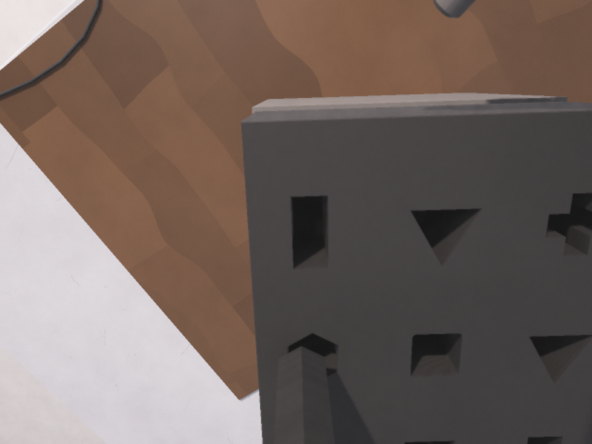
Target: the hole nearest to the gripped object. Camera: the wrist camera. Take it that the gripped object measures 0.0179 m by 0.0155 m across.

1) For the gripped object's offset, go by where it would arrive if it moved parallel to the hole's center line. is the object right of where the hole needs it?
no
